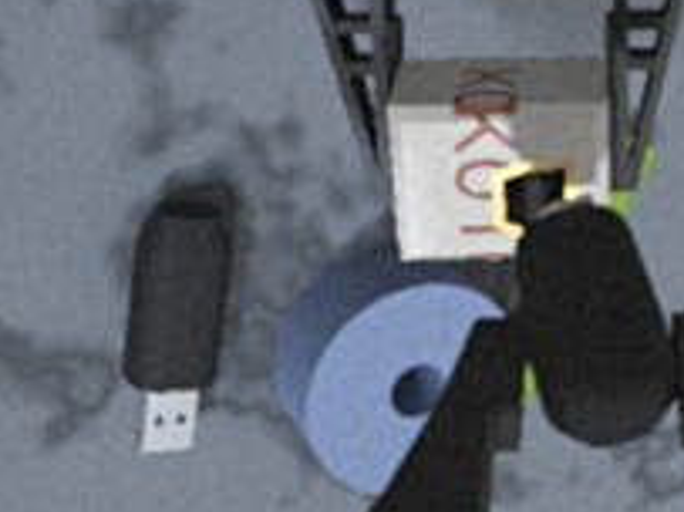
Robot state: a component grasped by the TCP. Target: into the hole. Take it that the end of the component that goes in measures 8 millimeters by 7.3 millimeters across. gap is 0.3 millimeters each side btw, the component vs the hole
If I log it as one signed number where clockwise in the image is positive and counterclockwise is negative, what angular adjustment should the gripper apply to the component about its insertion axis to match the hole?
13°
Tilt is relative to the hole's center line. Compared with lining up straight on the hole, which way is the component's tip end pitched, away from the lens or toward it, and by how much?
Away from the lens, 10°
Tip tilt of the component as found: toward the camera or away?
As found, the tip is tilted 10° away from the camera.
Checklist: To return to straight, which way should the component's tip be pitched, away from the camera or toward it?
The tip should be pitched 10° toward the camera.
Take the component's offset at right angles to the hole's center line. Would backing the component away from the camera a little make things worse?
No
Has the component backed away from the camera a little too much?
No
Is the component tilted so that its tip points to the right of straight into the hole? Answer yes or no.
no
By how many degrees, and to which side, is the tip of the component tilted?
5° to the left
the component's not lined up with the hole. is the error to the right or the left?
to the right
